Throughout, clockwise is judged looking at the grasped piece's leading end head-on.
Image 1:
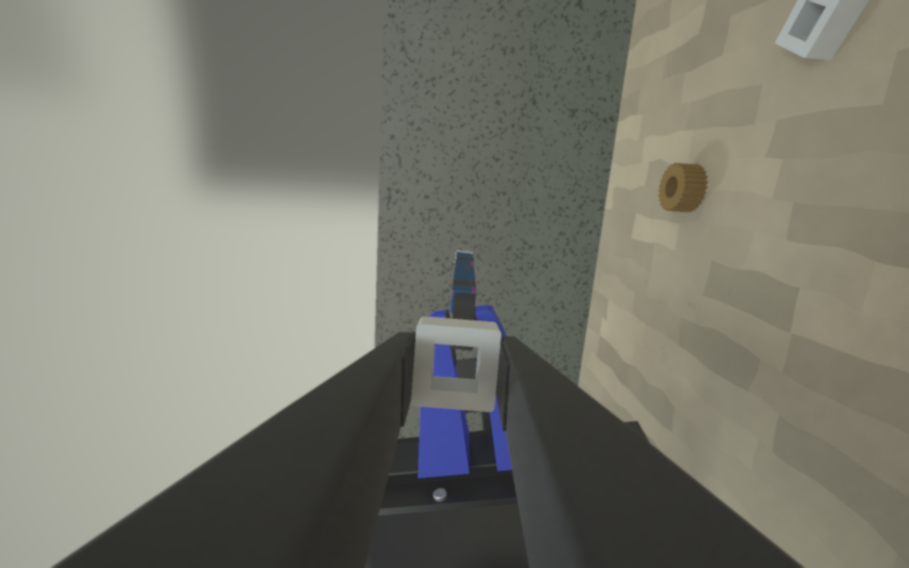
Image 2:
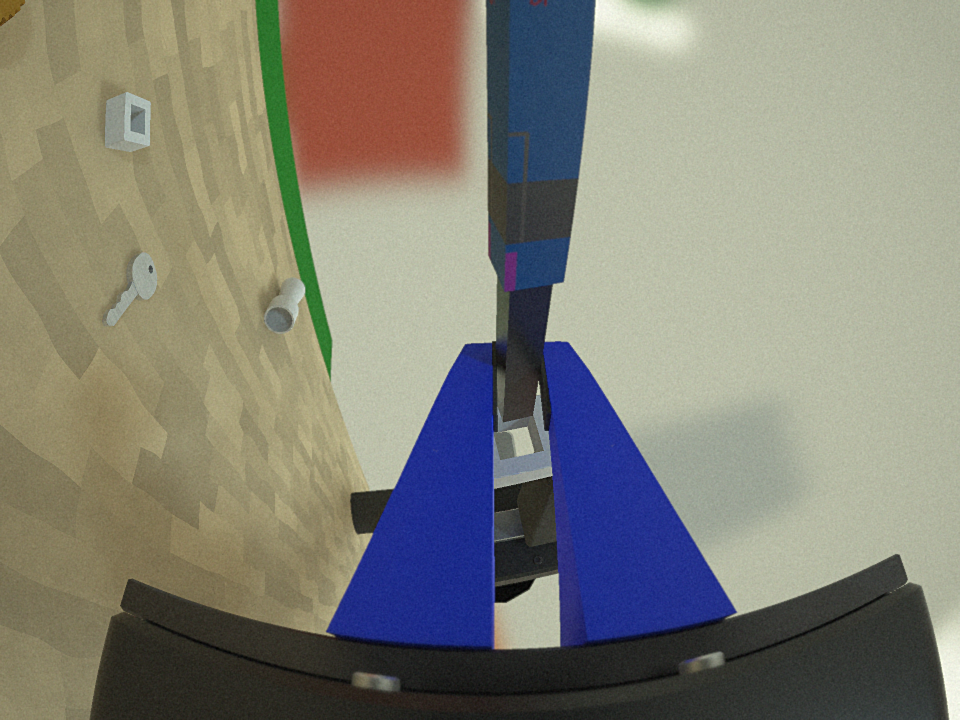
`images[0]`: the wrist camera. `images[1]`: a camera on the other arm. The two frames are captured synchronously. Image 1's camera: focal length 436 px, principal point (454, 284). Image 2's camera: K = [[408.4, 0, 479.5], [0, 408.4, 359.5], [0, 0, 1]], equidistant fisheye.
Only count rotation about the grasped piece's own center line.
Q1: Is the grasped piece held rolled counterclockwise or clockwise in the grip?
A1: Counterclockwise
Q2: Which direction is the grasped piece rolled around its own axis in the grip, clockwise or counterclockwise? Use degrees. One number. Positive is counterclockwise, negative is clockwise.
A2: +2
